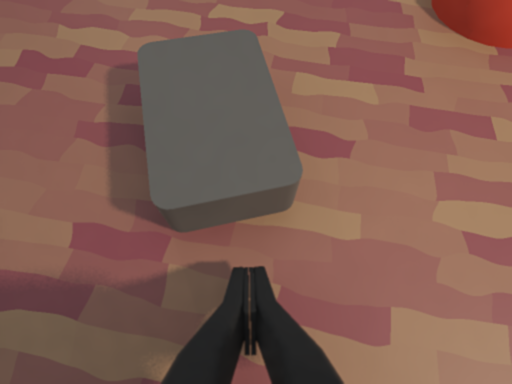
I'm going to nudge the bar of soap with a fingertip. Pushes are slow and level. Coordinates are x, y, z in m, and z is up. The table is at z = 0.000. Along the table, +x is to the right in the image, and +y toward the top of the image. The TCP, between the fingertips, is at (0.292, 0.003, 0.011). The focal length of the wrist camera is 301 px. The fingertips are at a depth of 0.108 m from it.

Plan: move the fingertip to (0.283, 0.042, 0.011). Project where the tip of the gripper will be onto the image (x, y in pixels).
(228, 185)

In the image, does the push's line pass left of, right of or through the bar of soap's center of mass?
Through it

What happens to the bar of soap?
It slides along with almost no turn.

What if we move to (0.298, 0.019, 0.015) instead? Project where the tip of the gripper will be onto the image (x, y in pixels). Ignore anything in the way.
(264, 237)

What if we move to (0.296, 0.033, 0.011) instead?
(260, 206)
